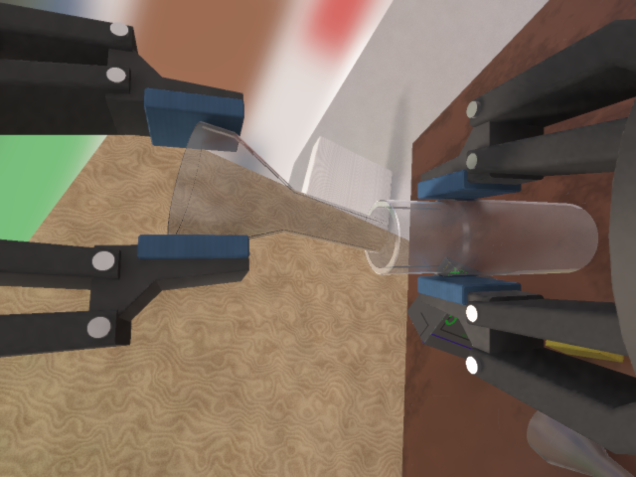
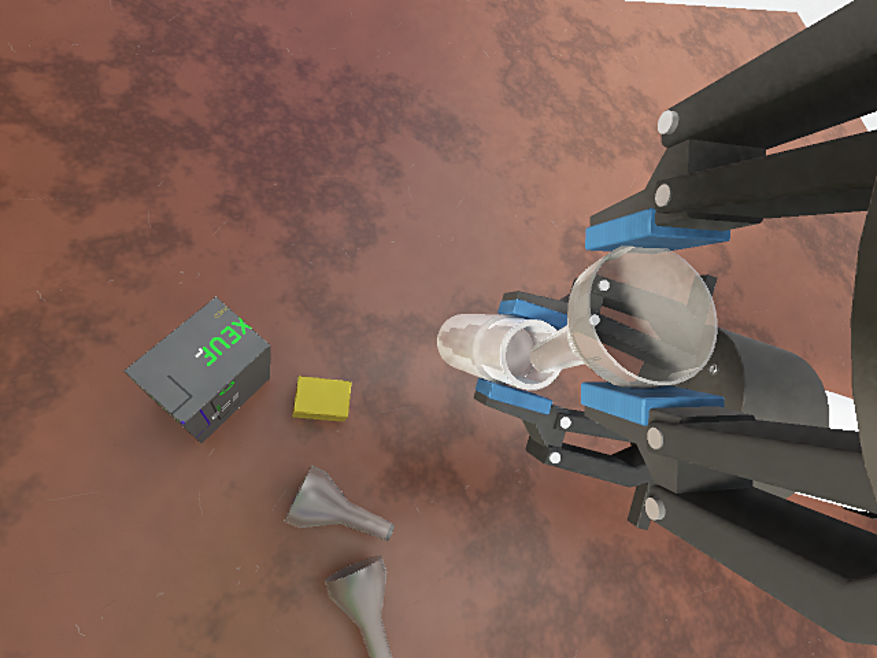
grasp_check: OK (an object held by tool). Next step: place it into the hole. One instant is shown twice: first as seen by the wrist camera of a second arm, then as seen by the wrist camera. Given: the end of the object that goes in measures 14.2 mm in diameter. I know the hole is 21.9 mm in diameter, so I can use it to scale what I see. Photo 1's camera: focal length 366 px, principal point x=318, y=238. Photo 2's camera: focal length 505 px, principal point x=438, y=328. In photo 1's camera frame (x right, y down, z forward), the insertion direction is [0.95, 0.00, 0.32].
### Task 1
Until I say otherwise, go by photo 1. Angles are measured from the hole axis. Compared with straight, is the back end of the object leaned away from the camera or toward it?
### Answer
Away from the camera

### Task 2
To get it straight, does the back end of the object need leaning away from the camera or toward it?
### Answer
Toward the camera

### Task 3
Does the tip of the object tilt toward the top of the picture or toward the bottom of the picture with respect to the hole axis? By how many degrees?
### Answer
14° down

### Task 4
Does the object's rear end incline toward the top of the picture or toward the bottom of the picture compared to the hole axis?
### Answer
Up

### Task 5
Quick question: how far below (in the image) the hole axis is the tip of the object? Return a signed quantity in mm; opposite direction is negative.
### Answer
-0.1

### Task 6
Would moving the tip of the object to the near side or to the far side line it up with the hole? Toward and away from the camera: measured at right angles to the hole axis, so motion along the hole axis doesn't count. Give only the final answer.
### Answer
Far side

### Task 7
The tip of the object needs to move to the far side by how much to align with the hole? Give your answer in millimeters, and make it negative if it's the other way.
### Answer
3.6

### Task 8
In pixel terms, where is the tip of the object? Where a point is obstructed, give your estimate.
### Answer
x=380, y=236

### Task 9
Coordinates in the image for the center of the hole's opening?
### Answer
x=379, y=237

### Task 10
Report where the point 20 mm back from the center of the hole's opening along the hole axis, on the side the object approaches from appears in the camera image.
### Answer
x=325, y=236

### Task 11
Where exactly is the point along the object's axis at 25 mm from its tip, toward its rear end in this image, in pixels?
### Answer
x=310, y=217

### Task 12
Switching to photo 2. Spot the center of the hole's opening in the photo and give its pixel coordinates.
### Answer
x=533, y=354

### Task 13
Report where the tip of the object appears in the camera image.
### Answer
x=543, y=357

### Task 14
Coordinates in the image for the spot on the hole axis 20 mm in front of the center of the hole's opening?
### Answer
x=558, y=359

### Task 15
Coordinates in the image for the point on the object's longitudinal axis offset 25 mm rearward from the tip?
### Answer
x=576, y=344

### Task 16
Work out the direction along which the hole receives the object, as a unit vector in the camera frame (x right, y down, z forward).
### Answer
[-0.24, -0.03, 0.97]

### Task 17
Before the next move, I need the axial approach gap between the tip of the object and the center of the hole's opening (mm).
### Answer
1.6

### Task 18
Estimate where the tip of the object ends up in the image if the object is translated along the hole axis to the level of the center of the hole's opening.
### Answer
x=541, y=357

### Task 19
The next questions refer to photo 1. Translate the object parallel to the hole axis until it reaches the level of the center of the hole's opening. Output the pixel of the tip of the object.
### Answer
x=384, y=236

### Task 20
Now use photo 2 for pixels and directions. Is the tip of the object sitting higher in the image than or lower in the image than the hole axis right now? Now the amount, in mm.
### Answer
0.3 mm lower

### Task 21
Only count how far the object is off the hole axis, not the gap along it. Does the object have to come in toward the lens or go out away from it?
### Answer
in

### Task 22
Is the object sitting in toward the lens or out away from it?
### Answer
out
